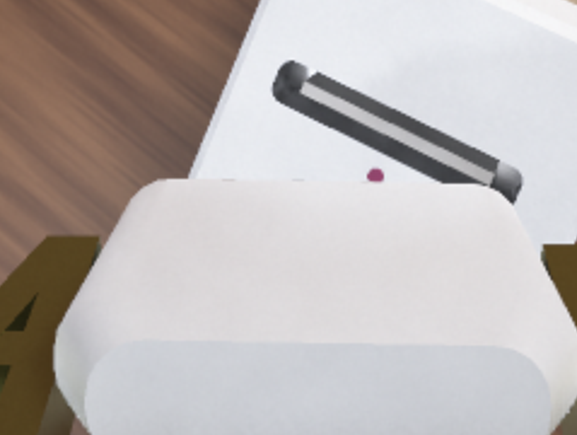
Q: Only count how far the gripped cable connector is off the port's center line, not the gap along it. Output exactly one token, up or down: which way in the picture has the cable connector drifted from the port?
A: up
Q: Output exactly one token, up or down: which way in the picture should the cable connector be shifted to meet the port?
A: down
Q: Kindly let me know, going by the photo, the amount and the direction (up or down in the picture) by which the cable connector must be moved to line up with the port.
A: Down, 1 mm
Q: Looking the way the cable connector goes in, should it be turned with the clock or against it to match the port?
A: With it
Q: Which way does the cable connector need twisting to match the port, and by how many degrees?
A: Clockwise, 22.1°
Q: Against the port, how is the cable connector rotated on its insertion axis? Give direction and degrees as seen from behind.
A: Anticlockwise 22.1°
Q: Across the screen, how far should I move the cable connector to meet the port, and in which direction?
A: 1 mm to the right
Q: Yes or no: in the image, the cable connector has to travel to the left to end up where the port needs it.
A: No
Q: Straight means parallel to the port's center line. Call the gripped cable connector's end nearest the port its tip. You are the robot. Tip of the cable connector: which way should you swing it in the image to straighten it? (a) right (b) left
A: a
